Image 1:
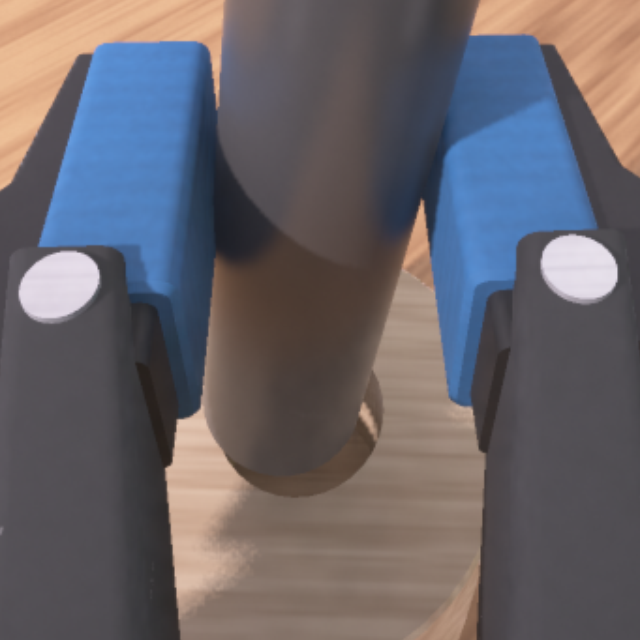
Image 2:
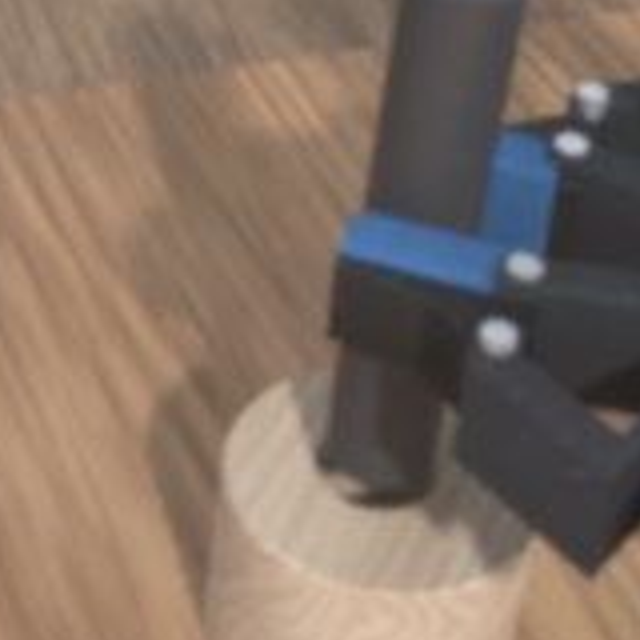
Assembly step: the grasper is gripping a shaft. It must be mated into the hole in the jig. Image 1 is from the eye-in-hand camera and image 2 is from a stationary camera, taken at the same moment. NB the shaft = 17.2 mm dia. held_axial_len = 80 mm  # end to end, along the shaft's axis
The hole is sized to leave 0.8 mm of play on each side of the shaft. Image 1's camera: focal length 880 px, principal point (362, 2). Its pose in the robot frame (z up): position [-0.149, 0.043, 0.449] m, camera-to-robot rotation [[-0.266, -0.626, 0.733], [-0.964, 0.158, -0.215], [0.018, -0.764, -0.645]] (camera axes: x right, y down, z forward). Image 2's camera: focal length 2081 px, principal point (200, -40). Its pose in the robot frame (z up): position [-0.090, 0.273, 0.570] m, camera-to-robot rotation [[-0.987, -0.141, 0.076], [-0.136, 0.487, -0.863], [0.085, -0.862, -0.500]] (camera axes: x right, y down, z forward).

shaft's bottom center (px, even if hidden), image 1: (282, 397)
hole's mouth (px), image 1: (299, 407)
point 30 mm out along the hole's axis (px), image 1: (290, 254)
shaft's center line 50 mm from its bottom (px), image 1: (337, 70)
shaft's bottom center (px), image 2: (377, 456)
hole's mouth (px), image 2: (375, 465)
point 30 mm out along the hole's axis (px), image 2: (401, 310)
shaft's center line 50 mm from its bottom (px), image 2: (431, 162)
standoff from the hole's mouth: 4 mm
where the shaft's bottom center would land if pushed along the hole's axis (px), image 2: (374, 474)
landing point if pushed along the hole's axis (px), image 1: (283, 412)
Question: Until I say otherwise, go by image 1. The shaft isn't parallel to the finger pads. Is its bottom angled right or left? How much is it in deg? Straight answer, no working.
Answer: left, 7°
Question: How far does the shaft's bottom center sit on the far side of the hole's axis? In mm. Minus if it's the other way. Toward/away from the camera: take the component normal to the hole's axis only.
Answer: 0
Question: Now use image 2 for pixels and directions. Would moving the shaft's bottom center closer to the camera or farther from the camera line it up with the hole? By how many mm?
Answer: farther, 2 mm
